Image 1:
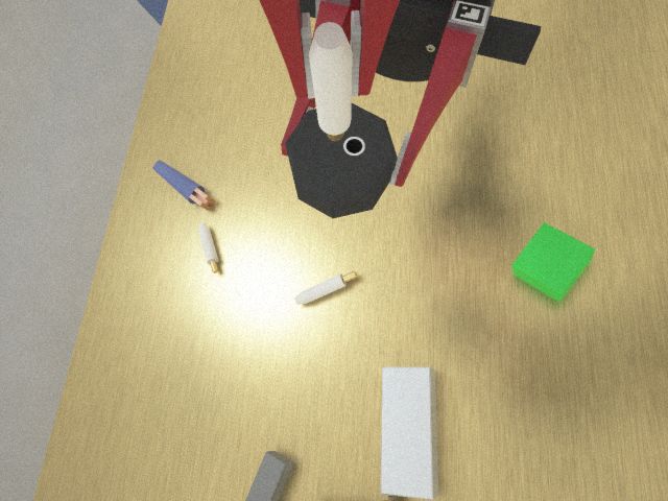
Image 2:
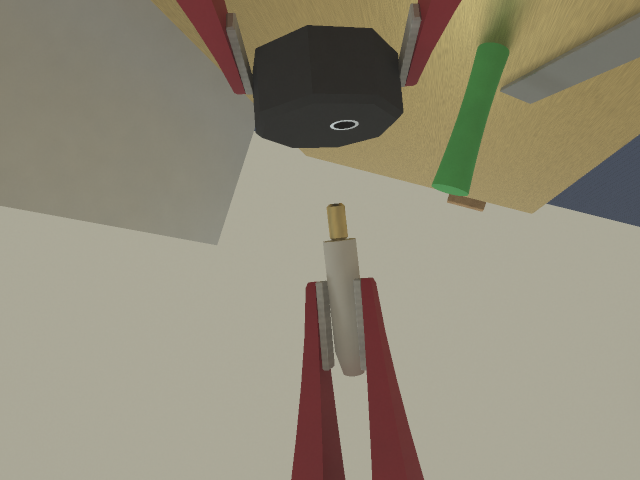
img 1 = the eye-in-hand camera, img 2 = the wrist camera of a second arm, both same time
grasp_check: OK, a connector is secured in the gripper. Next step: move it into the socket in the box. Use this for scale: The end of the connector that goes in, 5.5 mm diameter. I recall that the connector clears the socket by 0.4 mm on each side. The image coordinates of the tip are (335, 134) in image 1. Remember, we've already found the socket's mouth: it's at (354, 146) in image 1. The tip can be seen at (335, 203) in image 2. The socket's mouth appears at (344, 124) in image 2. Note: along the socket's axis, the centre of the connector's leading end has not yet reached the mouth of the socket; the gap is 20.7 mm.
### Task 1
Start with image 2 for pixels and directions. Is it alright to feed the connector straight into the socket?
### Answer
Not yet. Swing the connector's back end 8 degrees nearer to the camera, pivoting on its tip. Shift the connector 4 mm to the right and 9 mm nearer to the camera. Then guide it straight in.
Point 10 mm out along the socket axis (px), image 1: (354, 131)
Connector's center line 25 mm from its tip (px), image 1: (333, 97)
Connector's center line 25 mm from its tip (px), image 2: (344, 285)
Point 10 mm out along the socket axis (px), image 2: (347, 159)
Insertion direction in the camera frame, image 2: [-0.08, -0.99, 0.08]
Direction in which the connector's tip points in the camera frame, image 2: [-0.11, -0.99, -0.06]
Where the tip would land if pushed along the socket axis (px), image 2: (329, 136)
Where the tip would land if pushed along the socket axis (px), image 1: (336, 164)
